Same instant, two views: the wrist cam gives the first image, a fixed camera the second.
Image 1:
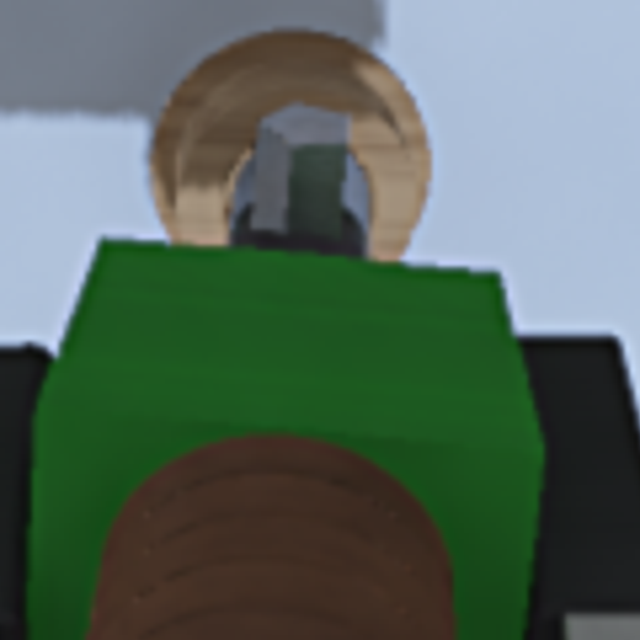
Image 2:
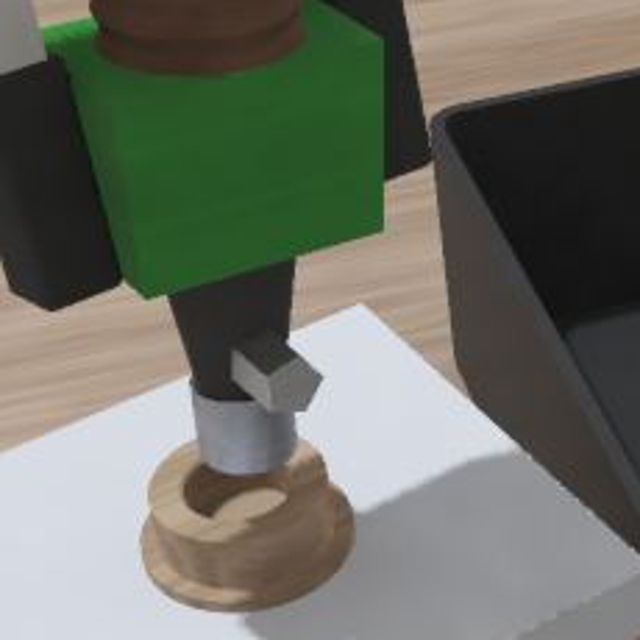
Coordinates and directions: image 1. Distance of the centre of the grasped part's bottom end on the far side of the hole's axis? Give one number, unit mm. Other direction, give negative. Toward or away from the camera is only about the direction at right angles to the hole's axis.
-4
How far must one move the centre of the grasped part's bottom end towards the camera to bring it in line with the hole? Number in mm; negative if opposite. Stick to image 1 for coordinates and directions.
-4
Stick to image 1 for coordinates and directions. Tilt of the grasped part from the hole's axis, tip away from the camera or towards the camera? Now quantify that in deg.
3.5 degrees towards
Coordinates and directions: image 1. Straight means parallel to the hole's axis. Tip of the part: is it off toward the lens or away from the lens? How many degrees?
Toward the lens, 3.5°
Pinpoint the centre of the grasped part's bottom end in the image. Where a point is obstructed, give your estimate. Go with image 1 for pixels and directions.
[301, 194]
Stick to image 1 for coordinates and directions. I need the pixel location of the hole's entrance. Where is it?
[298, 204]
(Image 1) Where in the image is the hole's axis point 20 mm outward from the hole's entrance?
[320, 320]
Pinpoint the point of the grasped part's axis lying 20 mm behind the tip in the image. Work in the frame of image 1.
[292, 339]
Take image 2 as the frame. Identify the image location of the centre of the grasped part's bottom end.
[248, 449]
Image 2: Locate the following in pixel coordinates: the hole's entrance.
[237, 482]
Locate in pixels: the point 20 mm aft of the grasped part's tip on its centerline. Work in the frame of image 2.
[229, 278]
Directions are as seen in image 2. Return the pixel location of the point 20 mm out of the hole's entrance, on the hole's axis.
[207, 332]
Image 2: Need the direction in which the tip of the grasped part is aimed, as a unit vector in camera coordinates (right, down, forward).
[-0.02, 0.83, 0.56]
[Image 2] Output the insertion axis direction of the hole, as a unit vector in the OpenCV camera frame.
[0.01, 0.74, 0.67]
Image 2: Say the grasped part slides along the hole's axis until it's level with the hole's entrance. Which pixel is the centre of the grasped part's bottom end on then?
[258, 497]
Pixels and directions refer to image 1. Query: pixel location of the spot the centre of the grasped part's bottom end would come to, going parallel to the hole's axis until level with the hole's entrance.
[294, 160]
